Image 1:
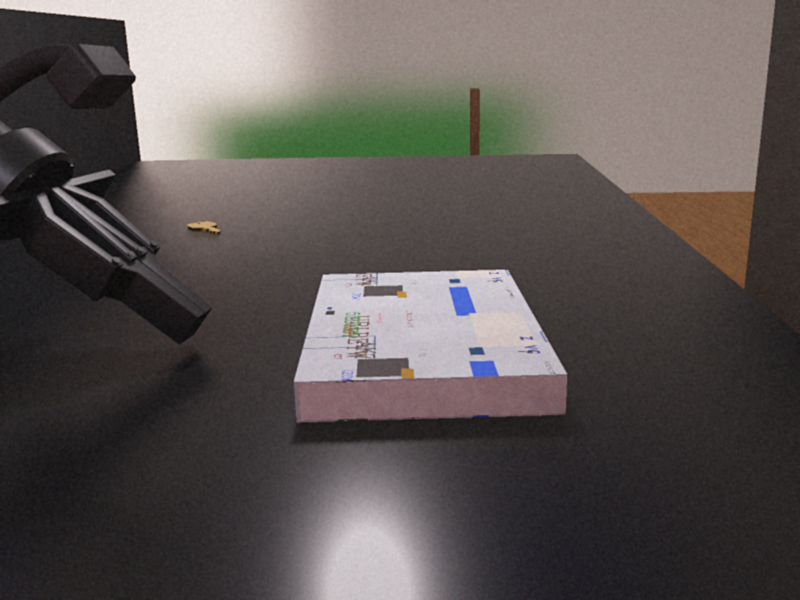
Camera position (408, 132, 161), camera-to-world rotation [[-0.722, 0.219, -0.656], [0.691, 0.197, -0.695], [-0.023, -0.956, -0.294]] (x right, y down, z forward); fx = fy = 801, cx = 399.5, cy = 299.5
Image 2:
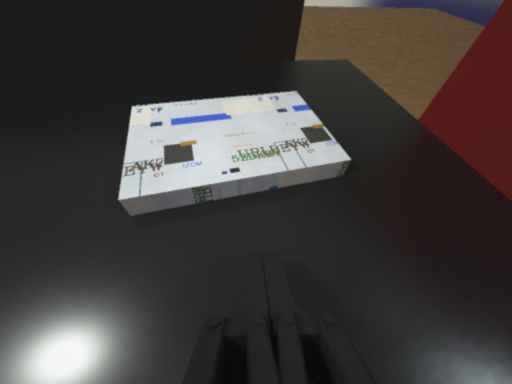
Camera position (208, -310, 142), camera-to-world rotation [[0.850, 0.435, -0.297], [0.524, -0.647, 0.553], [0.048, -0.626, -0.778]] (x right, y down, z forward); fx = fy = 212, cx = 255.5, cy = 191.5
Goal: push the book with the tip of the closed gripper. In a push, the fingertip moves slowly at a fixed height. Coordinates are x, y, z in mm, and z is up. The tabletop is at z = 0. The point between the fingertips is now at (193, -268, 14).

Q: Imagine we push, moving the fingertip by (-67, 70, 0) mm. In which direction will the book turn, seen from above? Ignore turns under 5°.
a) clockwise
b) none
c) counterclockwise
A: b

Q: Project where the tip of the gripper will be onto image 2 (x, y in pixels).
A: (236, 159)

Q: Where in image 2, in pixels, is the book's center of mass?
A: (232, 139)
